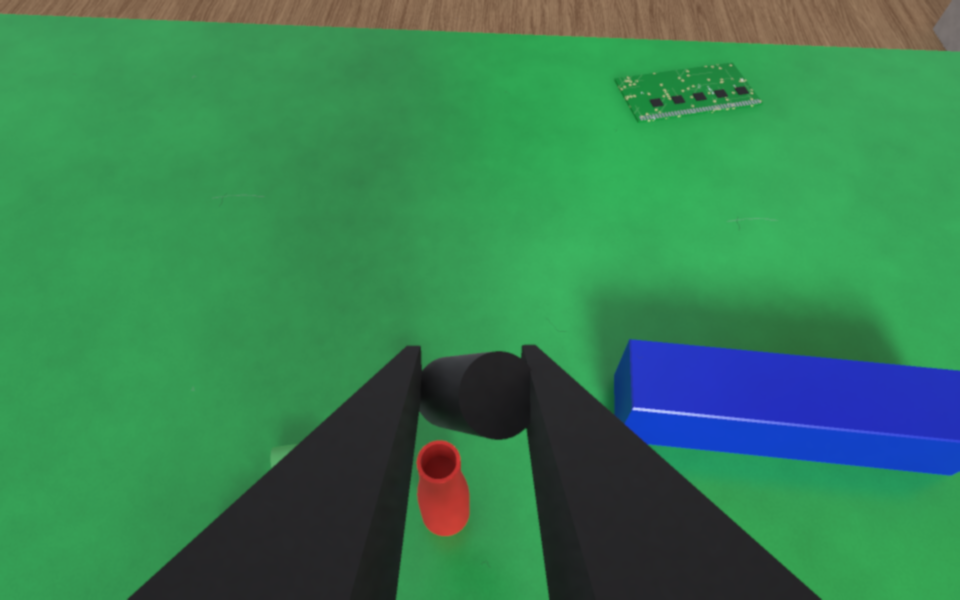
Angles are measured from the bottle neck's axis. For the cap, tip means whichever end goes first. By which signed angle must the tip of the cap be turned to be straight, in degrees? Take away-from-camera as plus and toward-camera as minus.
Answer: -29°
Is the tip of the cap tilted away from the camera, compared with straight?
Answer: Yes
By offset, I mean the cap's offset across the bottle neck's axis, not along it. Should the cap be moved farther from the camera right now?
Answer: No
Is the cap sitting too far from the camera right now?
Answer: Yes
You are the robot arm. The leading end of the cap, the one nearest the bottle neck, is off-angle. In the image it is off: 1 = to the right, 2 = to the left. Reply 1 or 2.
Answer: 2
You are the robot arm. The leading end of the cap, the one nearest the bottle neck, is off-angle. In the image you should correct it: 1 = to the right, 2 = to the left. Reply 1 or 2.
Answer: 1
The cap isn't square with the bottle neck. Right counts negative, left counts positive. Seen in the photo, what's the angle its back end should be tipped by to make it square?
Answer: 18°
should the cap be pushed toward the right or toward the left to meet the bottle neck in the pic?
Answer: toward the left
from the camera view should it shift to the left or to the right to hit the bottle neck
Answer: to the left
